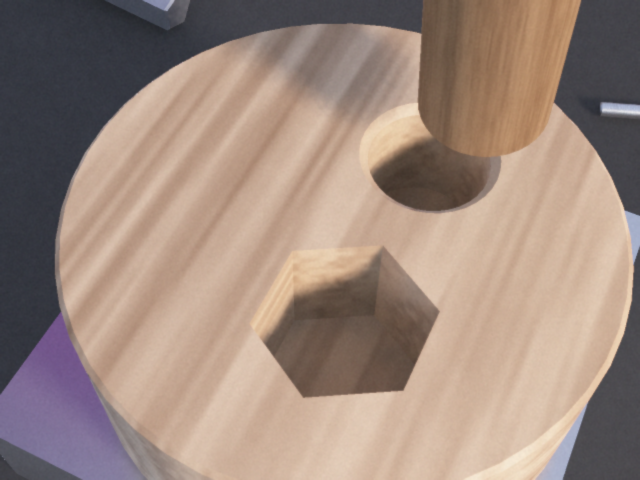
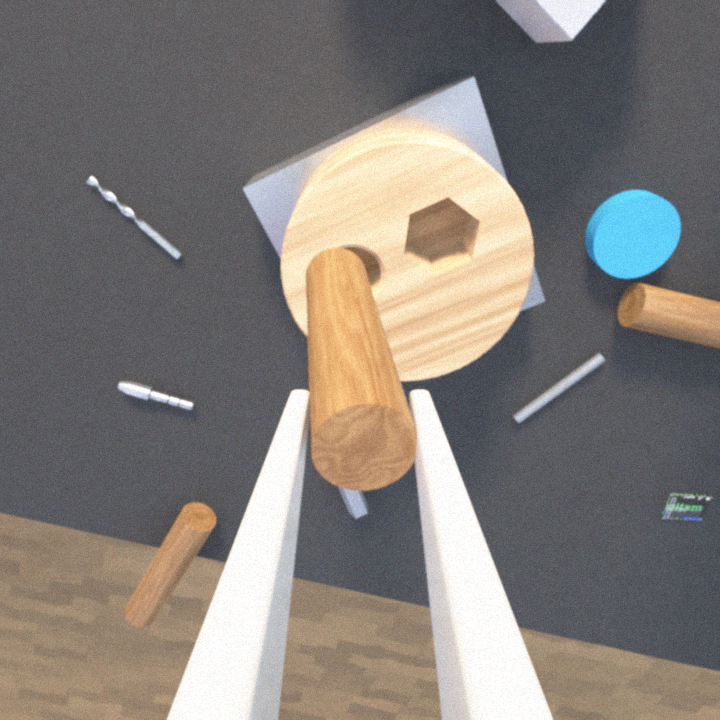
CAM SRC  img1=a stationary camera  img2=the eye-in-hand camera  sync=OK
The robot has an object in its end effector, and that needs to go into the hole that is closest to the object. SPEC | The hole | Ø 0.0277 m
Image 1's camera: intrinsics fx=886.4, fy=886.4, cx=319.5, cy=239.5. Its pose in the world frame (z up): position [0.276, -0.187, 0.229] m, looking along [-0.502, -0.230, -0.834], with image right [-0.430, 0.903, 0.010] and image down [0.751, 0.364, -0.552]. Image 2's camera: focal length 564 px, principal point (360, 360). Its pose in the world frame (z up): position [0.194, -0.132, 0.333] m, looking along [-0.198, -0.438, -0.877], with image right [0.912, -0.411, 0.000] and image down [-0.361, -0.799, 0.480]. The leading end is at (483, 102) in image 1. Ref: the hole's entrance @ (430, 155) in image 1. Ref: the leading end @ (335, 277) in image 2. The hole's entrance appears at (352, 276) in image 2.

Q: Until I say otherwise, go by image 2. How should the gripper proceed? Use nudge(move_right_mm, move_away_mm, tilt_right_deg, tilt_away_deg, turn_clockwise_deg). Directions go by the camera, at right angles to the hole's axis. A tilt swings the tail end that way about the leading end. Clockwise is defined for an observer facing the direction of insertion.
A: nudge(7.7, 5.1, -5, 1, 0)

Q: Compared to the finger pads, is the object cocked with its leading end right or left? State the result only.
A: left
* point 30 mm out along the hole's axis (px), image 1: (447, 58)
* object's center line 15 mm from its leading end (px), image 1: (491, 53)
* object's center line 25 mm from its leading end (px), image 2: (339, 298)
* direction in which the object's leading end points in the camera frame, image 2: [-0.10, -0.47, 0.88]
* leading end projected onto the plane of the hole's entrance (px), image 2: (337, 264)
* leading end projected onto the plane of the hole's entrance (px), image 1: (471, 154)

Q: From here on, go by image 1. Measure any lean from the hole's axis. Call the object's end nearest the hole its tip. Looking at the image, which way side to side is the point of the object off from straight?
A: Right

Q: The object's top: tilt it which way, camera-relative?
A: Away from the camera.

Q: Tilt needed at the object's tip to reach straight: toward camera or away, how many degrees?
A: Toward, 5°
